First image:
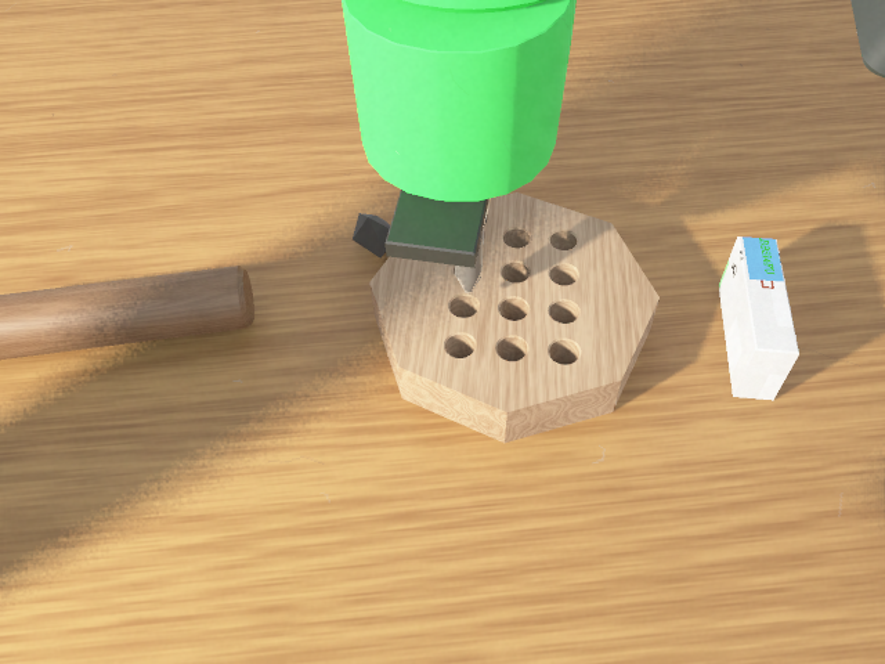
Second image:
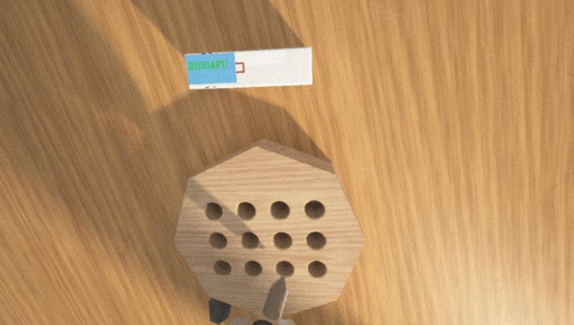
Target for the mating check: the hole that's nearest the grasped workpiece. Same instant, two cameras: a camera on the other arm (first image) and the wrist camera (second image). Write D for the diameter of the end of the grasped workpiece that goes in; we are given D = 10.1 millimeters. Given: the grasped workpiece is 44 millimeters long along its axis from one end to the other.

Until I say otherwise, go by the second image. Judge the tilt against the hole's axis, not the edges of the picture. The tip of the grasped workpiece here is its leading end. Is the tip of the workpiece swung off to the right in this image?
Yes.
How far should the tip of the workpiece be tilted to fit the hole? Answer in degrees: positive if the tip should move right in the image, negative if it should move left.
-7°
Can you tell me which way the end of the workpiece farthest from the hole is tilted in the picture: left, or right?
Left
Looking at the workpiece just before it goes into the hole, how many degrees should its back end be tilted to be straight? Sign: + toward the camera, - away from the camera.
+2°
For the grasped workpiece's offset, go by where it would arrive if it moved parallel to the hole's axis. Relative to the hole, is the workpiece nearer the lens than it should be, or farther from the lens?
Nearer
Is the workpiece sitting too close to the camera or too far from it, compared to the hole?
Too close
